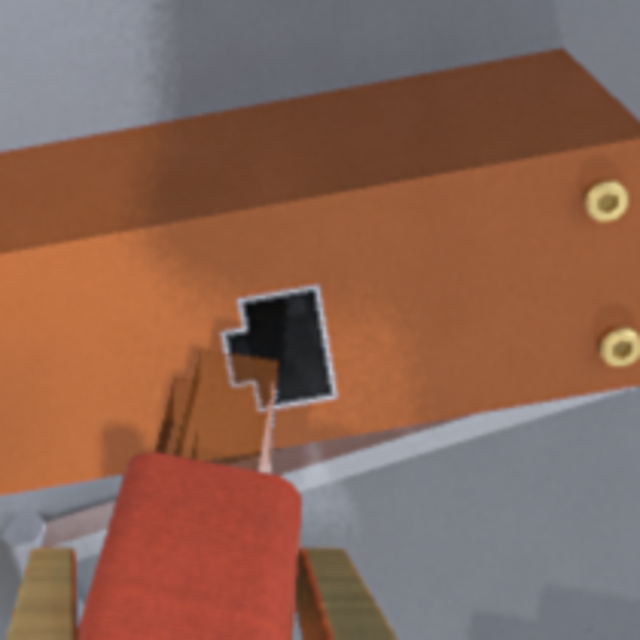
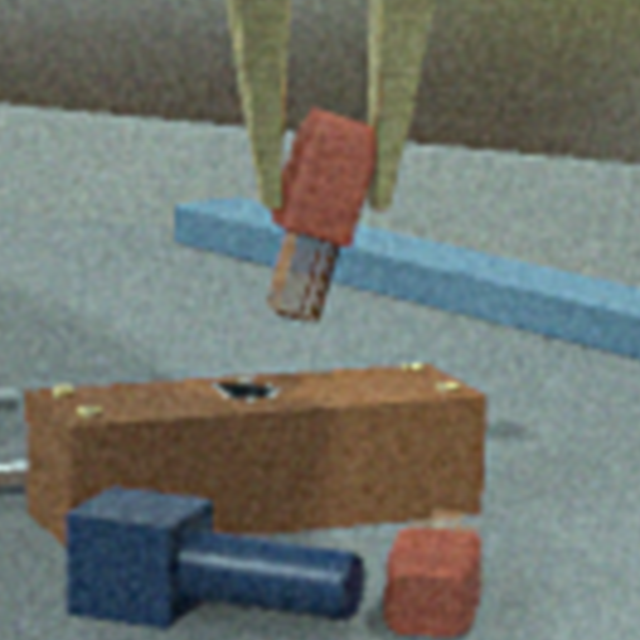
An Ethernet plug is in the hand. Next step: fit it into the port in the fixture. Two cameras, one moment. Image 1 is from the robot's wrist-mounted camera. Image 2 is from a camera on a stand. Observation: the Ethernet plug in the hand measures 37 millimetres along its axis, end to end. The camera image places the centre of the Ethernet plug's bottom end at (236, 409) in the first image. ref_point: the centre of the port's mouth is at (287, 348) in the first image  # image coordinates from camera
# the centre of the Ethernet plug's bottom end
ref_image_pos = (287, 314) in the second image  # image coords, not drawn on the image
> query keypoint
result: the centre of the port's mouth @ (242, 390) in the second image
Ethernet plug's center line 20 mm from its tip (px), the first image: (201, 584)
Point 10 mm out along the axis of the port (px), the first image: (307, 411)
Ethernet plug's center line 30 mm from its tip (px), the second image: (332, 154)
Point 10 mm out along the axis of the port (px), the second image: (243, 337)
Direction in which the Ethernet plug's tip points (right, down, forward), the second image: [-0.28, 0.95, 0.16]
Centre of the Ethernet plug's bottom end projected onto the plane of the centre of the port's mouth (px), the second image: (286, 395)
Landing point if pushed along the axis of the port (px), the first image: (214, 313)
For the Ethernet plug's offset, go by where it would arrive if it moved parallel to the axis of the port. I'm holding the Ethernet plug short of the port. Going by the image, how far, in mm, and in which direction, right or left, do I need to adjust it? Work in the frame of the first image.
6.1 mm, right
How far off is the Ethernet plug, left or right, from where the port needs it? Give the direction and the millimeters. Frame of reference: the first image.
6.1 mm left
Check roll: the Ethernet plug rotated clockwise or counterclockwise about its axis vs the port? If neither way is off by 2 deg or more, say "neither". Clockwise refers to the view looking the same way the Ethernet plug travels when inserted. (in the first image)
Clockwise
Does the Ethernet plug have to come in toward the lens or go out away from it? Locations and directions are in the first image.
out
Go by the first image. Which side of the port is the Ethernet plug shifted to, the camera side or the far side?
The camera side, 5.8 mm.
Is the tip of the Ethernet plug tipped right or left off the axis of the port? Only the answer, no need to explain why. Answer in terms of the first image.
Right
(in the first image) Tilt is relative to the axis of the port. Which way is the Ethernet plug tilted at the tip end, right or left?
Right
